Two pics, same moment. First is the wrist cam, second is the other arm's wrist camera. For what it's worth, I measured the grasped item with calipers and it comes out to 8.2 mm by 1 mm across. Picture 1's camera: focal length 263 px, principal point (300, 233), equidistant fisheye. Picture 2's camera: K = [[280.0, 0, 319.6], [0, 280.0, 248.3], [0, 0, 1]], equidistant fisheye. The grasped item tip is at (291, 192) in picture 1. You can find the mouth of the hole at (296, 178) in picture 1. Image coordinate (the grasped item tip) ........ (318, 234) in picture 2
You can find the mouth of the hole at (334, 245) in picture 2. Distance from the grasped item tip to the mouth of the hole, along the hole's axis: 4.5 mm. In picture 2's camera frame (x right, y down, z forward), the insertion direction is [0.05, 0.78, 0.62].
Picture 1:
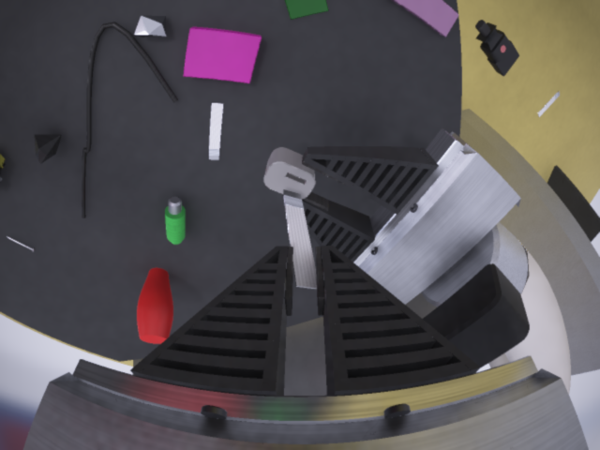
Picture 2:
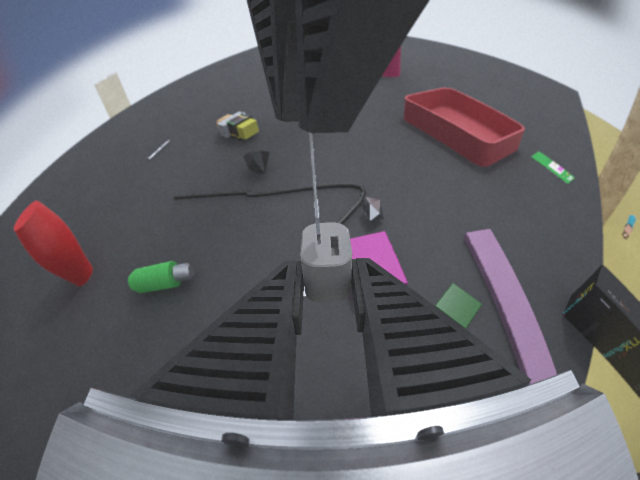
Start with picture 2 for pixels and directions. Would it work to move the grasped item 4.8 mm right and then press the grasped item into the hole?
Not yet. Tilt the grasped item's rear end 9° farther from the camera, pivoting on its tip. Turn it 2° clockwise, as seen from its rear end. Then make that move, and push it straight in.
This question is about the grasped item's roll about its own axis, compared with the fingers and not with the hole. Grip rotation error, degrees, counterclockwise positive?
-26°
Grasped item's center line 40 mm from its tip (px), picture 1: (304, 265)
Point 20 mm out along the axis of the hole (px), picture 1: (295, 205)
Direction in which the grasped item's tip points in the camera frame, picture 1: [-0.13, -0.72, 0.68]
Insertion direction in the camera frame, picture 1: [0.00, -0.67, 0.74]
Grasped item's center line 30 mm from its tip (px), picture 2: (311, 141)
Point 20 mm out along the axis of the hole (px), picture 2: (333, 186)
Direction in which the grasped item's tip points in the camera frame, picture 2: [0.05, 0.68, 0.73]
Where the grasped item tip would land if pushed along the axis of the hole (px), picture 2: (319, 246)
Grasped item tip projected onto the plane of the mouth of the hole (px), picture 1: (292, 187)
